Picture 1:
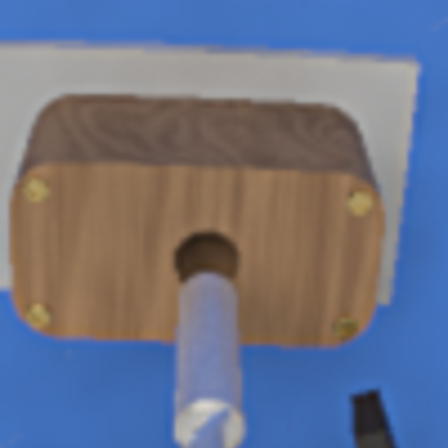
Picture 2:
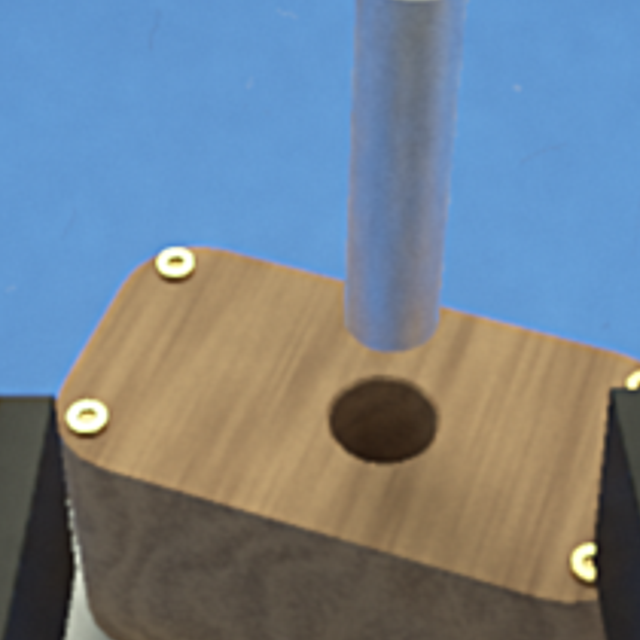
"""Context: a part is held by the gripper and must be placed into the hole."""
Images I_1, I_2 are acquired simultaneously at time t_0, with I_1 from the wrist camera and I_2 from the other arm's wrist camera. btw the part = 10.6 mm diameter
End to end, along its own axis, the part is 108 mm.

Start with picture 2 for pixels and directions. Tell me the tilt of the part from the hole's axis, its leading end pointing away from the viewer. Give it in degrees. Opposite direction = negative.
-2
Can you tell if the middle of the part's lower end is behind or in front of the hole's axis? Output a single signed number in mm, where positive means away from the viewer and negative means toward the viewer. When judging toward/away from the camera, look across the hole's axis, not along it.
0.7
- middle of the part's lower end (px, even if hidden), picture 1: (207, 297)
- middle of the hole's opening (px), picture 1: (207, 262)
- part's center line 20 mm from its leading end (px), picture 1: (208, 347)
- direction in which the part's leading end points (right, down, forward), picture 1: [0.01, -0.53, 0.85]
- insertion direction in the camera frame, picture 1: [0.01, -0.57, 0.82]
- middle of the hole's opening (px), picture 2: (383, 419)
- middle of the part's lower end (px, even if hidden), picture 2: (390, 325)
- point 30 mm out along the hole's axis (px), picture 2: (392, 241)
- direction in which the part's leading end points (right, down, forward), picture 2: [-0.01, 0.70, 0.72]
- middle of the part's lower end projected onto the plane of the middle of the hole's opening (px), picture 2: (385, 414)
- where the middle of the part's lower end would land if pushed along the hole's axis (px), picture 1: (207, 258)
